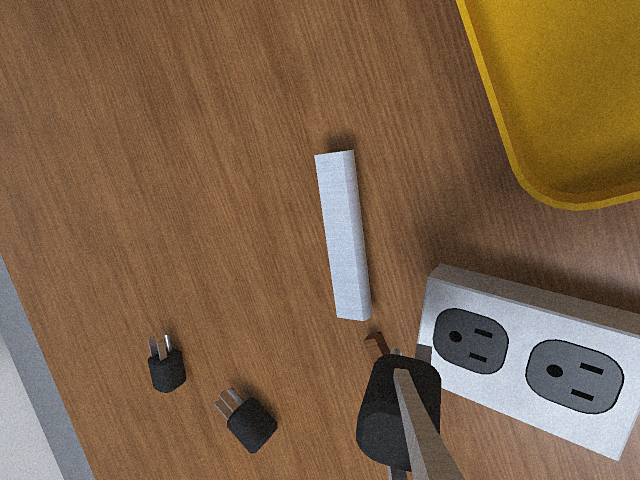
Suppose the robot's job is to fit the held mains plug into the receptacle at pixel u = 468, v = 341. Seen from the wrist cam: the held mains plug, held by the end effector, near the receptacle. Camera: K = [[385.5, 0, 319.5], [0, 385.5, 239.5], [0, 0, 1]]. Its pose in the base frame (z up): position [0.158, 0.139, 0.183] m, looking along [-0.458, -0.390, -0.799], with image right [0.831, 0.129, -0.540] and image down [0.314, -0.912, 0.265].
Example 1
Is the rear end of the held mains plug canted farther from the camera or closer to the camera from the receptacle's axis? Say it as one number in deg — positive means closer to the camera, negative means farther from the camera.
6
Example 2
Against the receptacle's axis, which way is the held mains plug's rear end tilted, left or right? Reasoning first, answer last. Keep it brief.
Tip at (409, 356)
30 mm back along its center line: (401, 402)
If it were straight, that would be at (380, 397)
The difference has a component of 21.0 px right
At about 2.97 px/mm, that's 21.0 / 2.97 = 7.1 mm
Its rear end leans asin(7.1 / 30) = 14° that way, so its tip points left
Answer: right
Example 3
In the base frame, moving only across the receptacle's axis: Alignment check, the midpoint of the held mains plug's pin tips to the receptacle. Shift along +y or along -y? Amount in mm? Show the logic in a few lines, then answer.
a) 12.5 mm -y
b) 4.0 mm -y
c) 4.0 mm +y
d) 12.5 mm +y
Move right ≈ 17.4 mm, along [0.98, -0.18, 0.00]
Move farther from the camera ≈ -7.3 mm, along [-0.18, -0.98, 0.00]
y: 17.4 × -0.18 + -7.3 × -0.98 = 4.0 mm
Answer: c
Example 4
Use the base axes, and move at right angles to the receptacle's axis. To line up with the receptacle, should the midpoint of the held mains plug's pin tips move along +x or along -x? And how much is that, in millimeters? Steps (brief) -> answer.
Move right ≈ 17.4 mm, along [0.98, -0.18, 0.00]
Move farther from the camera ≈ -7.3 mm, along [-0.18, -0.98, 0.00]
x: 17.4 × 0.98 + -7.3 × -0.18 = 18.4 mm
Answer: 18.4 mm +x
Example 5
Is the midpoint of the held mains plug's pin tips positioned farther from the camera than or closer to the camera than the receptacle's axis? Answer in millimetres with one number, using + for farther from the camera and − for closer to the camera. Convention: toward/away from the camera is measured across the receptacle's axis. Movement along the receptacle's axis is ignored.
7.3
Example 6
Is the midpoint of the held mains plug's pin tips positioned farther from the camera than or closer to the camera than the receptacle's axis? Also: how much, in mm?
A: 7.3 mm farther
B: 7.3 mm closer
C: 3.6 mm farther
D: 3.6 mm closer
A
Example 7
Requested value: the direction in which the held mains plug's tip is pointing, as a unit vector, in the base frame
[-0.25, -0.06, -0.97]
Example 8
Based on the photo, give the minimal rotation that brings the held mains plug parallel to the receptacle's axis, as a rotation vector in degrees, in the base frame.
[3, -15, 0]
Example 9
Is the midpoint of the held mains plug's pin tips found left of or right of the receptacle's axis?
left
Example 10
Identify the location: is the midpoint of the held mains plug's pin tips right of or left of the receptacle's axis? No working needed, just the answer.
left
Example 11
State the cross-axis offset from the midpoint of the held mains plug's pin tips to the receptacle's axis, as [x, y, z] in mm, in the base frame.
[18.4, 4.1, 0.0]
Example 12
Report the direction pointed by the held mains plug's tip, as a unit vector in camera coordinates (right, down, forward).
[0.31, -0.28, 0.91]
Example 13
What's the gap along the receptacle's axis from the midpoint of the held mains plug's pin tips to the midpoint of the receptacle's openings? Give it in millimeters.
23.2 mm
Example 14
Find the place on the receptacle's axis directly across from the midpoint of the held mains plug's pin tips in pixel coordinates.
(455, 368)
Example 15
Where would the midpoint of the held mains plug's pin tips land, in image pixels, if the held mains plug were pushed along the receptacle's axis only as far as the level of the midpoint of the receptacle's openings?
(427, 331)
